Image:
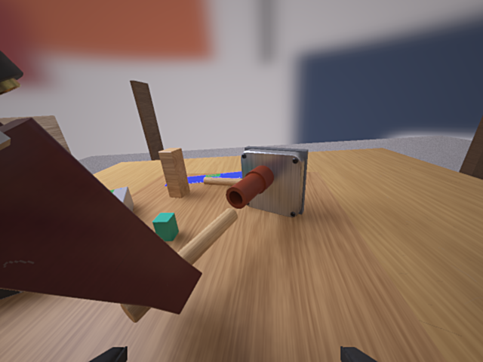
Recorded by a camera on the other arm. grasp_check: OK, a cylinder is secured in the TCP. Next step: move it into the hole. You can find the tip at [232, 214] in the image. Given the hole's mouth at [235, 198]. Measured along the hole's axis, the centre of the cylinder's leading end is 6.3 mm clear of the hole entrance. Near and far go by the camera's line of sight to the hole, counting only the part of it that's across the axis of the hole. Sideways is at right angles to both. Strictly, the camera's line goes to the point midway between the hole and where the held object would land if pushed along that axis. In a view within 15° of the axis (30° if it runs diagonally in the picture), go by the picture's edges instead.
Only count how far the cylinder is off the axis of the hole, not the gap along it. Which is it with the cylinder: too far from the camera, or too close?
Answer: Too far from the camera, 8.5 mm.
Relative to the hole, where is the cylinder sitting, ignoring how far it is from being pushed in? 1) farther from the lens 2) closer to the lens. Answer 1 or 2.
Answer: 1
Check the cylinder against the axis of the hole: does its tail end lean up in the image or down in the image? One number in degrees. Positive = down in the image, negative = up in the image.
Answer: +1
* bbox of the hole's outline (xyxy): [229, 190, 242, 205]
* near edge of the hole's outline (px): [240, 194]
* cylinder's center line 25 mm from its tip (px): [212, 232]
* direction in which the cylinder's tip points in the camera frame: [0.51, -0.38, 0.77]
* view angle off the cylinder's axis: 49°
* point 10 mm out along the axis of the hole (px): [228, 203]
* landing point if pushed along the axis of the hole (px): [236, 210]
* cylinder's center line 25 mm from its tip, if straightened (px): [212, 231]
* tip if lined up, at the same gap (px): [231, 201]
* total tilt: 1°
